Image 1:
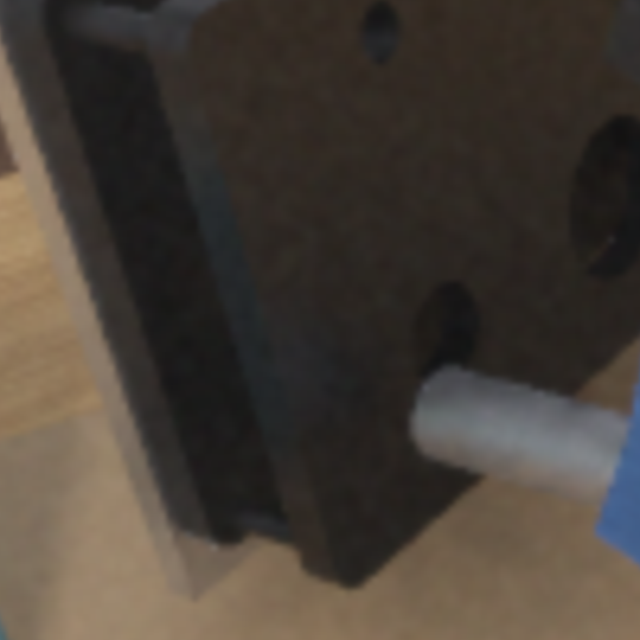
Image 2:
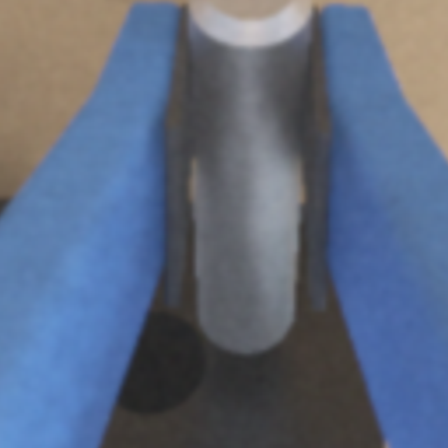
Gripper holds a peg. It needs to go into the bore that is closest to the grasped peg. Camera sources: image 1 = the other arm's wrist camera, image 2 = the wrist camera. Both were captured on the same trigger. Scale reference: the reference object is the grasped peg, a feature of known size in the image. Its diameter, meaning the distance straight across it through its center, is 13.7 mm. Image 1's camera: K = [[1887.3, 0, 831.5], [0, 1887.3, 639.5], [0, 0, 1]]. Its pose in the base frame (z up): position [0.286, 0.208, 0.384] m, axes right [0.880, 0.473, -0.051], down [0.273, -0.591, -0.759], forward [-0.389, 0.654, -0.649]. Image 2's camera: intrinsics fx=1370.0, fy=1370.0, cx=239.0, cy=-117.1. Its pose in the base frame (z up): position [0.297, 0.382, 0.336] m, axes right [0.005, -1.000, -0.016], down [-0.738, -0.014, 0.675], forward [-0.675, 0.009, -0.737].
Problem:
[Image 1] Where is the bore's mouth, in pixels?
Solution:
[445, 334]
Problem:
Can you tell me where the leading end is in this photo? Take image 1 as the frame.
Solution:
[433, 410]
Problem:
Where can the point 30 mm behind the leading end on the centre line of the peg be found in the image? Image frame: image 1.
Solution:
[602, 458]
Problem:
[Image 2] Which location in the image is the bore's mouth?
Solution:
[150, 361]
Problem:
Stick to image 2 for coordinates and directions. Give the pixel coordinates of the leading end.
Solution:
[245, 315]
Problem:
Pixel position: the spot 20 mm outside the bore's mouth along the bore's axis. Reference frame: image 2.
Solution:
[144, 287]
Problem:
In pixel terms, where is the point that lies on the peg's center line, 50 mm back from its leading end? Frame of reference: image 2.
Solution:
[248, 97]
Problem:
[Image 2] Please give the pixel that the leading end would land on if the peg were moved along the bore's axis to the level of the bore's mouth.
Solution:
[245, 341]
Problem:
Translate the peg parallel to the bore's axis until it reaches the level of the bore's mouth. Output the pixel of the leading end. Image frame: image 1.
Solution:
[393, 399]
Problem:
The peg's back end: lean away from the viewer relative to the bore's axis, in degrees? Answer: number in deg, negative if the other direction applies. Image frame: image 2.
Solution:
0
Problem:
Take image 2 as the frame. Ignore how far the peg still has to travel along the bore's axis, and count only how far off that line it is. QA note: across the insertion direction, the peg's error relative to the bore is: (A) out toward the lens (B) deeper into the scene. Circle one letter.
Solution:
B
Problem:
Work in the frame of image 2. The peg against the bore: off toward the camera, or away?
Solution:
away
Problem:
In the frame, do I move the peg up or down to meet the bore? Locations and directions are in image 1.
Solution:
up
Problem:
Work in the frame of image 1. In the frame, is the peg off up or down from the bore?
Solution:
down
